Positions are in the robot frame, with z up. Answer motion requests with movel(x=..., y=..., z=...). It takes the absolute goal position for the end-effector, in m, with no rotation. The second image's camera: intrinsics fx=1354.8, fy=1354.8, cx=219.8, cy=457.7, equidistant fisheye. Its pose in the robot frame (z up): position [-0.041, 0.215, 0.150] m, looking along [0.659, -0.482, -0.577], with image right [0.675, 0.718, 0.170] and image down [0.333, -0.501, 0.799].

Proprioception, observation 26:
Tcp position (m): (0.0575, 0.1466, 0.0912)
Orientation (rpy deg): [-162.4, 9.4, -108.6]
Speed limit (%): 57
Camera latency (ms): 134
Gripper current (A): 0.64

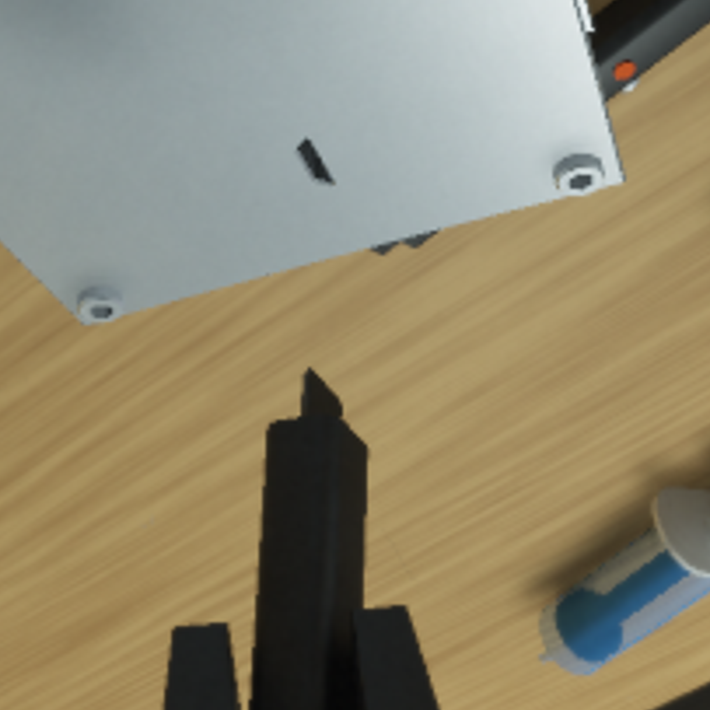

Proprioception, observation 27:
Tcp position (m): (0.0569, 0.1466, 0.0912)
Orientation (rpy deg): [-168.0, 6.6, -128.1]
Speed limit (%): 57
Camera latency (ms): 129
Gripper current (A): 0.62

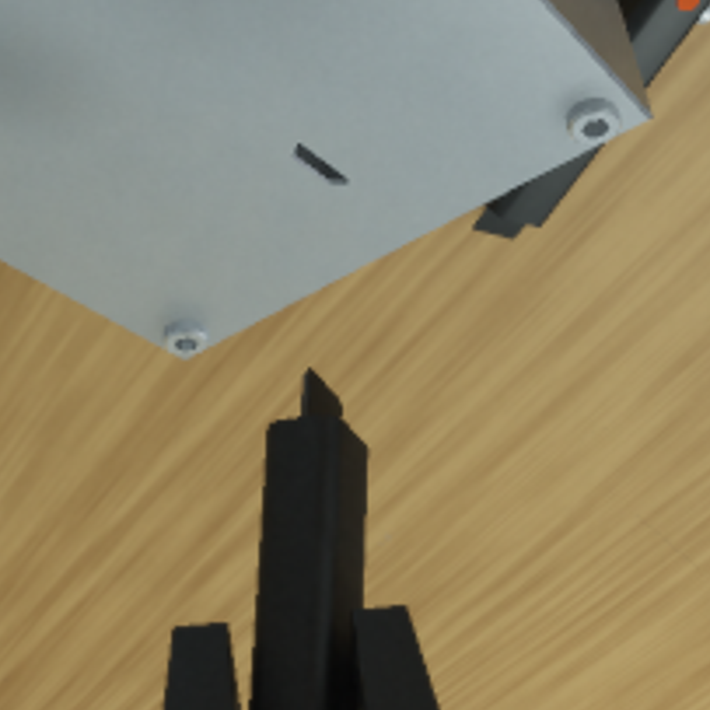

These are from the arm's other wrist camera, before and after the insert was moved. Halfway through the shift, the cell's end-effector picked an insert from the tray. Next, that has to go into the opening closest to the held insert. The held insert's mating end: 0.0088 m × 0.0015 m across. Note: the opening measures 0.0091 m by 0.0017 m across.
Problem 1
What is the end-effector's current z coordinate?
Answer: 0.0912

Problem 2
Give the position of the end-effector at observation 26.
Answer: (0.0575, 0.1466, 0.0912)
